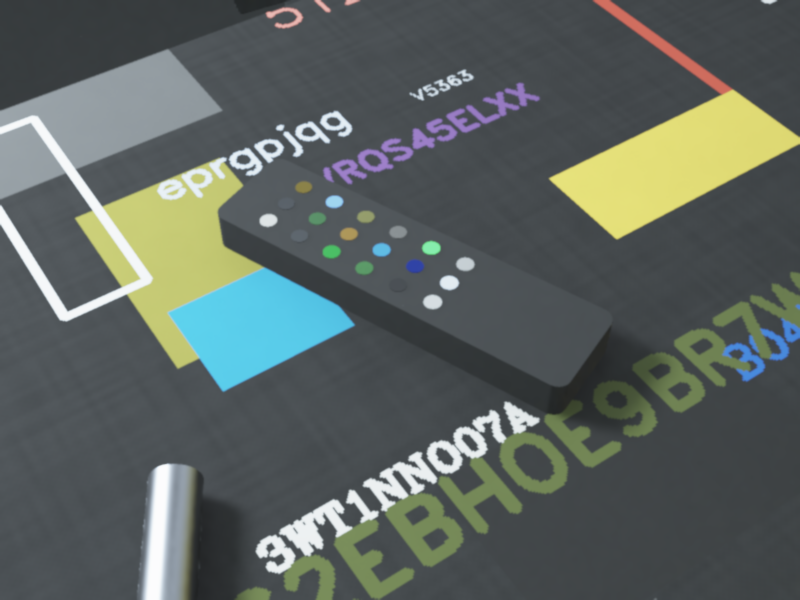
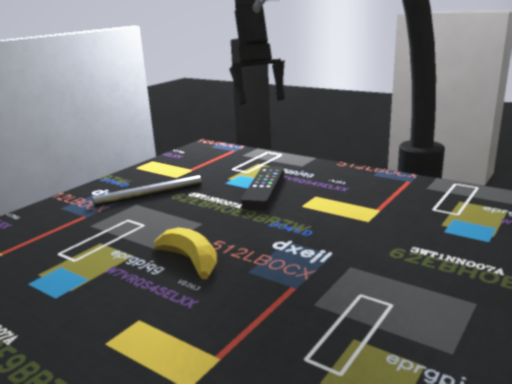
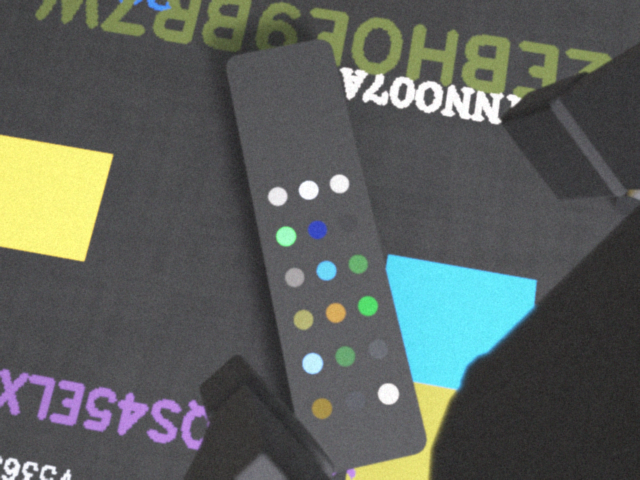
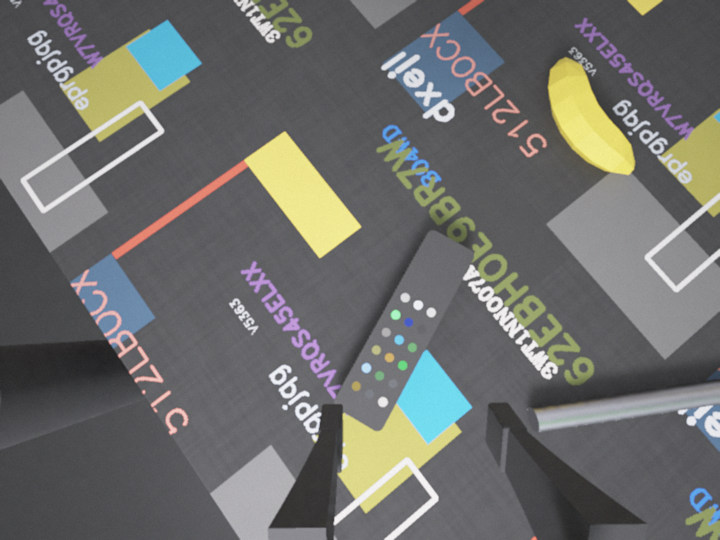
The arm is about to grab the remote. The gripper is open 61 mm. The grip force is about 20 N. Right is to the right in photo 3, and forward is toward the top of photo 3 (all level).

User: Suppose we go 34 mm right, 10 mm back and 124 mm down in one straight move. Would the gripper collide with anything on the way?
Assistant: No
